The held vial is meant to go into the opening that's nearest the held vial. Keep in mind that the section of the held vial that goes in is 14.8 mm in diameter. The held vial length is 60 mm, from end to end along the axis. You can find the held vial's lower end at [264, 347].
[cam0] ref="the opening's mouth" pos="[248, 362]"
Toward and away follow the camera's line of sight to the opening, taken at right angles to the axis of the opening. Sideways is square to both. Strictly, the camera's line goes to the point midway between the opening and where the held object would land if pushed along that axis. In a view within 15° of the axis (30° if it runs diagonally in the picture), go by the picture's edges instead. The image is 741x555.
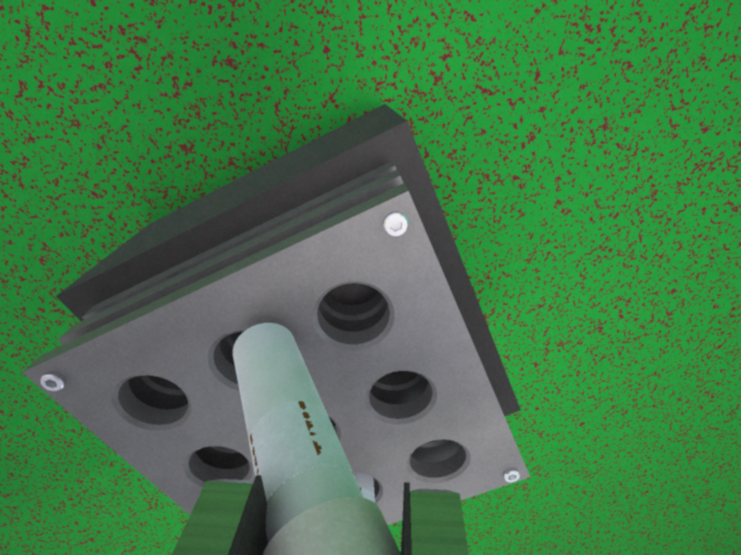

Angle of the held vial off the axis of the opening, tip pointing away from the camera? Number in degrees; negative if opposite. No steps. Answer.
8
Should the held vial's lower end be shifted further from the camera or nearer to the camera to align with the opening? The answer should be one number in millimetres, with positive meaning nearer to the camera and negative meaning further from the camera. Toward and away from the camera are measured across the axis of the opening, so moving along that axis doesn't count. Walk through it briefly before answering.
Tip at [264, 347], opening at [248, 362]
Gap along the axis ≈ 4.8 mm
Pushed straight in, it lands at [267, 335]
Its miss has a component of 30.9 px nearer to the camera
Scale that way ≈ 3.07 px/mm
Offset = 30.9 / 3.07 = 10.1 mm
Answer: -10.1
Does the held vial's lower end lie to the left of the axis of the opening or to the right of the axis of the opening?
right
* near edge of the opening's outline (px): [256, 335]
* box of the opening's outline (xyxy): [212, 333, 283, 389]
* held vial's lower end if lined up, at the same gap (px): [244, 374]
